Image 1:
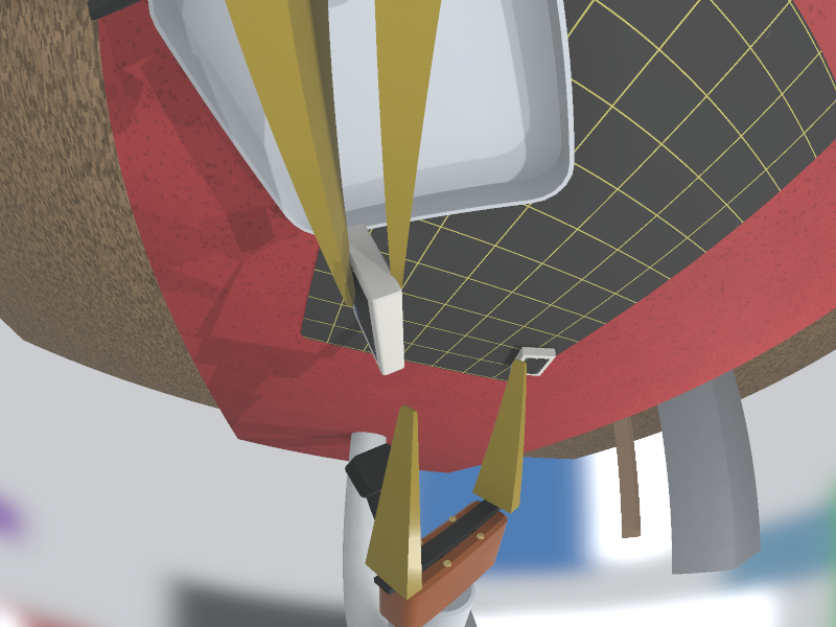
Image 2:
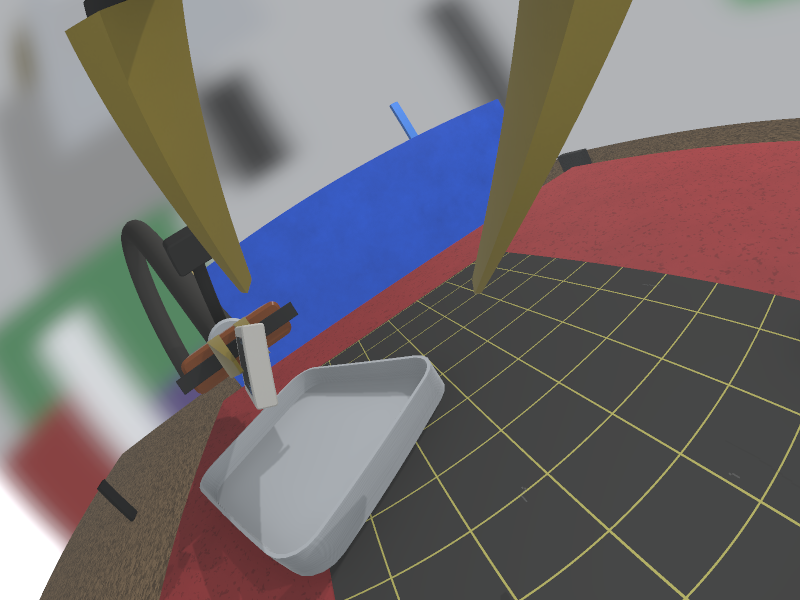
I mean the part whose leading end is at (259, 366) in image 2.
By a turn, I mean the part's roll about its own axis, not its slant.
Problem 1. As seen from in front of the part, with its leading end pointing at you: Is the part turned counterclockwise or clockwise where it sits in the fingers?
Clockwise

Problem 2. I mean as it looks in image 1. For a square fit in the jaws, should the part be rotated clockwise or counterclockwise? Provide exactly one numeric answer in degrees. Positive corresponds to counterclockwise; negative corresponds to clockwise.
-25

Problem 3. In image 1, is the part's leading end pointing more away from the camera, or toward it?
Away
